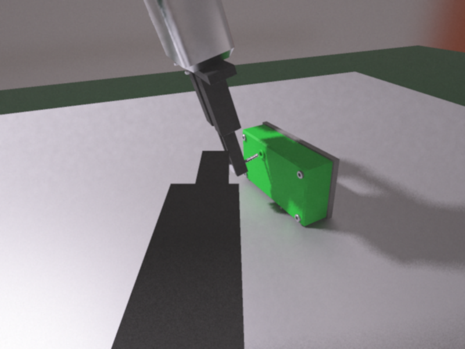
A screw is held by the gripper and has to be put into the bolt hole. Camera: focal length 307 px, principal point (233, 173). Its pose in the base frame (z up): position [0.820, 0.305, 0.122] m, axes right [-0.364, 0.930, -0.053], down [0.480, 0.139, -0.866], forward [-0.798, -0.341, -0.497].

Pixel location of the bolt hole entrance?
(260, 154)

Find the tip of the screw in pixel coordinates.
(257, 155)

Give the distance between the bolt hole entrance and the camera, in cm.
26.0 cm

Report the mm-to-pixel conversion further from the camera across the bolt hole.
0.6

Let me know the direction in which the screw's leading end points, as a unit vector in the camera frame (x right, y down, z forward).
[0.79, -0.43, 0.44]

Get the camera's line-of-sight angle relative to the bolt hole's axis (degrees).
62 deg

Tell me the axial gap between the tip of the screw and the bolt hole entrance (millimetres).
3.2 mm

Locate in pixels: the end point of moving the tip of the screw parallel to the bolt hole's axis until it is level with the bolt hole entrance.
(260, 154)

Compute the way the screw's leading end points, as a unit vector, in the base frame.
[-0.85, 0.52, 0.11]

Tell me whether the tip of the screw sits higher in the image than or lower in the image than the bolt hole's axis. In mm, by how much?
Higher, 0.4 mm

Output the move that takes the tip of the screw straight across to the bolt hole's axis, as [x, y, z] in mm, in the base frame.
[0.0, 0.0, -0.5]

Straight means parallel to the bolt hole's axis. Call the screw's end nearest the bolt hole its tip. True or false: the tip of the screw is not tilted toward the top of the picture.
False

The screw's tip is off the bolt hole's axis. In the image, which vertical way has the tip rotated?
Up
